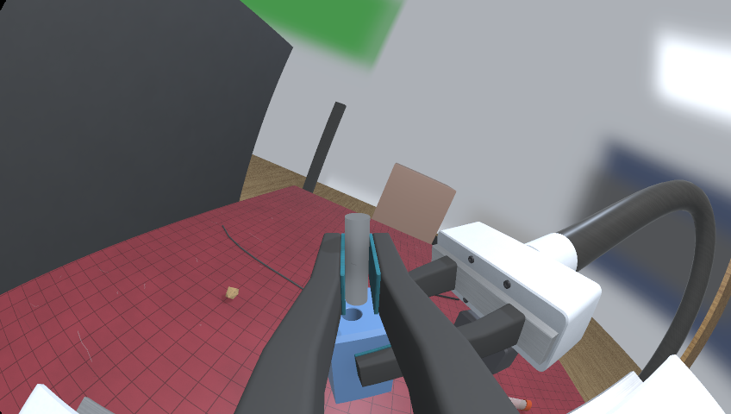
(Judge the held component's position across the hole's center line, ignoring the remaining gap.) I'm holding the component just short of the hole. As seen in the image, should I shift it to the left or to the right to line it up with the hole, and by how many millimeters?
To the left, 2 mm
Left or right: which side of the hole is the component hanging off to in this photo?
right
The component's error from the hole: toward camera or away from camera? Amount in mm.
Toward camera, 4 mm.
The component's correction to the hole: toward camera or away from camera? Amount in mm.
Away from camera, 4 mm.
